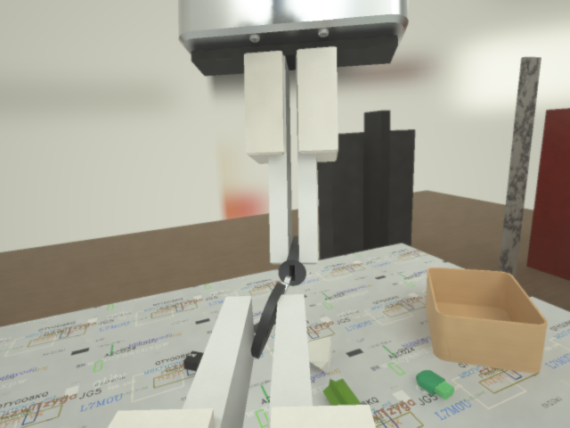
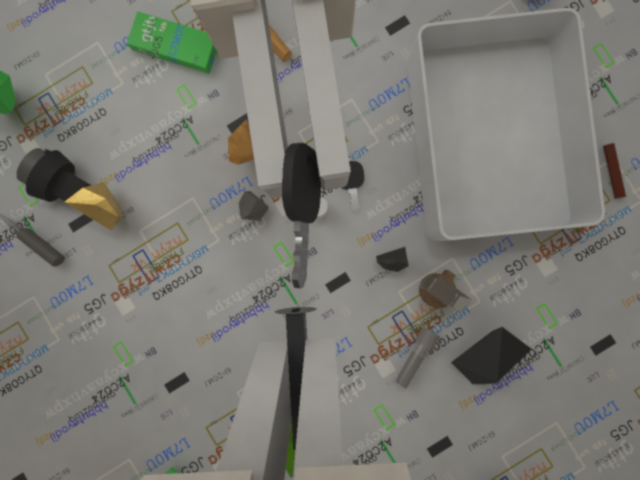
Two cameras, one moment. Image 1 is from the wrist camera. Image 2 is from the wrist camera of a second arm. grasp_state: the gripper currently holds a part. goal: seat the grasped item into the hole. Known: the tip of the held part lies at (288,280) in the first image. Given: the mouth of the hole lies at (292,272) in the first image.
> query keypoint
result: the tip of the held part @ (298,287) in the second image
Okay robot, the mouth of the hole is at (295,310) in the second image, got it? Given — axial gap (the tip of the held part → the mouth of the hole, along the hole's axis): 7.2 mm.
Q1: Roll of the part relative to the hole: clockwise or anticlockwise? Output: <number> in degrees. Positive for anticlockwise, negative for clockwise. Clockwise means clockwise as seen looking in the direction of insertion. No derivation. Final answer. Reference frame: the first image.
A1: -19

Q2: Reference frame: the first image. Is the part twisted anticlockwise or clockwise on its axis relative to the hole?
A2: clockwise

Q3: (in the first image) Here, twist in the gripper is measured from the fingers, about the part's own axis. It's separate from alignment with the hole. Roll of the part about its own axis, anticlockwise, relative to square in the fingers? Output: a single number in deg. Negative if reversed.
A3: -19

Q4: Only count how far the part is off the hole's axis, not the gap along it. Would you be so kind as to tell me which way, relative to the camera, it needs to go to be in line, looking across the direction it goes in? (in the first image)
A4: Toward the camera

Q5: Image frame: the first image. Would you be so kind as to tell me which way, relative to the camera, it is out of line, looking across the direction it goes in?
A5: Away from the camera

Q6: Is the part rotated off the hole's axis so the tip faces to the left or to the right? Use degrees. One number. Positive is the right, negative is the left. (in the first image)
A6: 6

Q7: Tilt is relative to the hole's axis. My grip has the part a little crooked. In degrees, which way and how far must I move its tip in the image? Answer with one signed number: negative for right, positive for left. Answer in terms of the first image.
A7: 6°
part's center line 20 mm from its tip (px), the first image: (277,300)
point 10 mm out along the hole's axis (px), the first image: (290,281)
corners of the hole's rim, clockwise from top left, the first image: (289,265), (294,265), (295,280), (289,280)
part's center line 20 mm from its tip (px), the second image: (301,227)
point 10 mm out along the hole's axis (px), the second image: (294,279)
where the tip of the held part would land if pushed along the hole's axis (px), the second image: (299,309)
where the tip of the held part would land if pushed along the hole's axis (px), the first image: (289,274)
